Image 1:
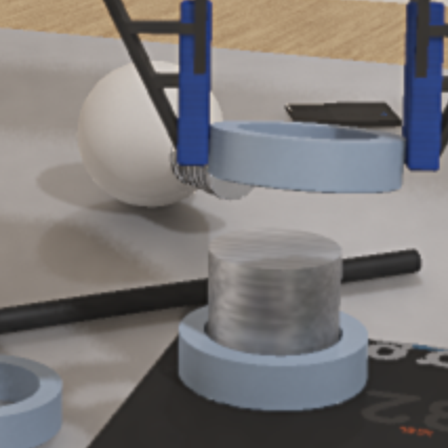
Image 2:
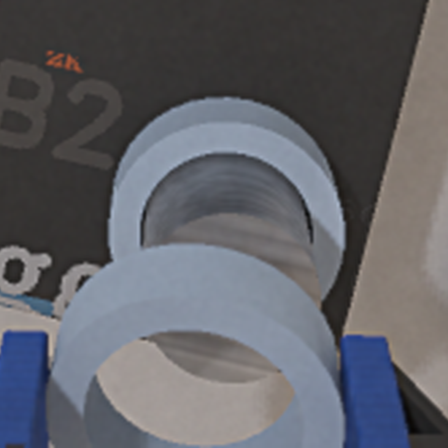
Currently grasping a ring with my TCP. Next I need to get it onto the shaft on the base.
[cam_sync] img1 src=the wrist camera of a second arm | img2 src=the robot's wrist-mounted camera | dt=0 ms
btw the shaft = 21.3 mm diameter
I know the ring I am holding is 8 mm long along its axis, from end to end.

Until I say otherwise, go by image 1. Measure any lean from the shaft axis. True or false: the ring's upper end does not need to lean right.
true
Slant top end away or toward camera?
toward
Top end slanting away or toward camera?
away
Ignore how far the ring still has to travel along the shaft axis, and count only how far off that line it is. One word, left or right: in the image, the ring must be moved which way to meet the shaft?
left
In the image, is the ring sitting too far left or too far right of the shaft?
Right
